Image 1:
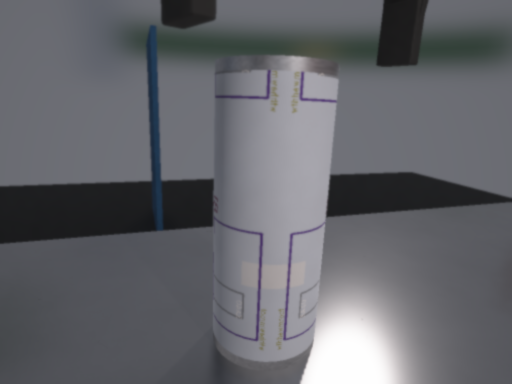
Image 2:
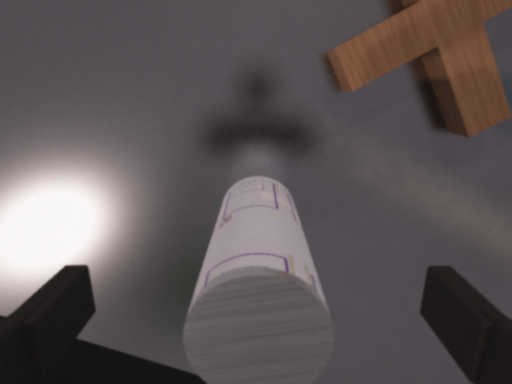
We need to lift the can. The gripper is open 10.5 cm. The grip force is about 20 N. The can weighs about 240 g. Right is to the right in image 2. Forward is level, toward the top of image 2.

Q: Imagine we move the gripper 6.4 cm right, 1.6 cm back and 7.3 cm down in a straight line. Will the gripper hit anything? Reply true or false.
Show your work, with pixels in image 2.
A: Path of the gripper's tip: (257, 289) to (375, 237)
Height above the table: 13.8 cm to 6.5 cm
After 4.3 cm, a finger hits the can at (199, 277).
Answer: true
